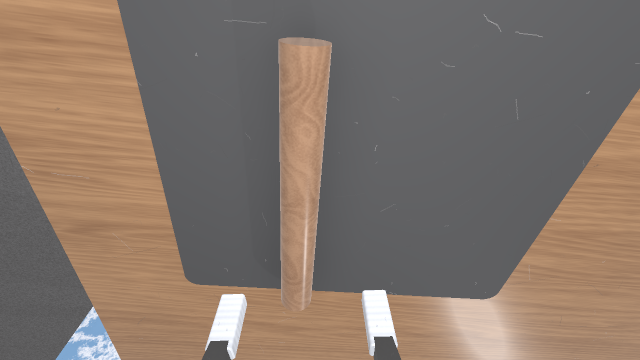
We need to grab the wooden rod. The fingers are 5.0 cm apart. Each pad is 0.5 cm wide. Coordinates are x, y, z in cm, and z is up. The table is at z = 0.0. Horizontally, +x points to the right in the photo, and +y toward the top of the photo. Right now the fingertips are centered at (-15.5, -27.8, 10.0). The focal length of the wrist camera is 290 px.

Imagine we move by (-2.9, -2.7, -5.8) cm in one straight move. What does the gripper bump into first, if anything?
Nothing

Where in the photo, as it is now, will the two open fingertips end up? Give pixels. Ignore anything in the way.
(225, 244) and (302, 242)

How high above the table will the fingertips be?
4.2 cm

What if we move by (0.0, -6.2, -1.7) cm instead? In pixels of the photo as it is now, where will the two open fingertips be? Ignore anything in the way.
(266, 336) and (349, 334)

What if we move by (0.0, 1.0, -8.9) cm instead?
(271, 171) and (345, 169)
